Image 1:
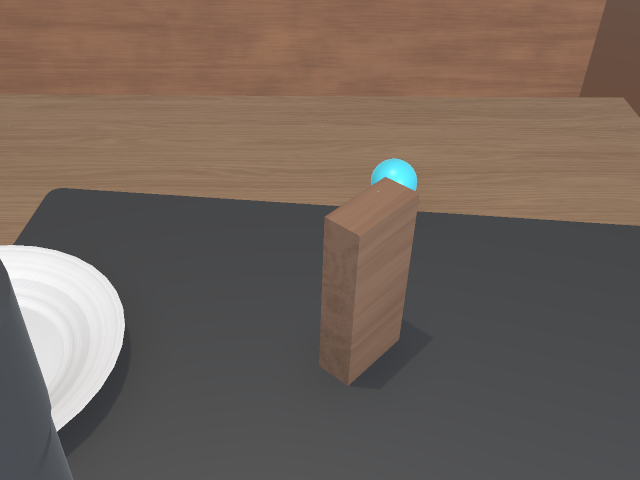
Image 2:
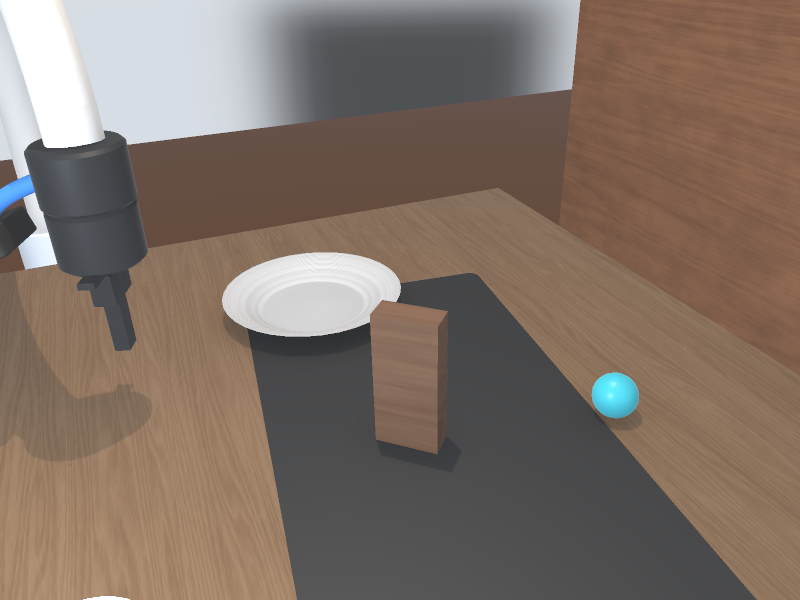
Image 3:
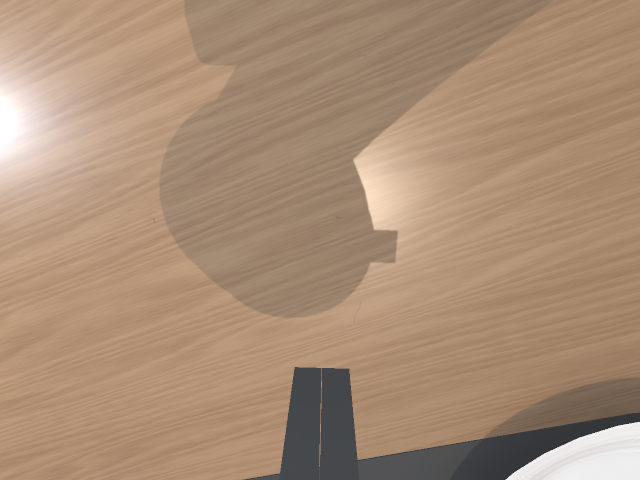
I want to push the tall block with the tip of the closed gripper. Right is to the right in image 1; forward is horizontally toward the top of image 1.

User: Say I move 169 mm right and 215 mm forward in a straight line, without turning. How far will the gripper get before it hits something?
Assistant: About 223 mm
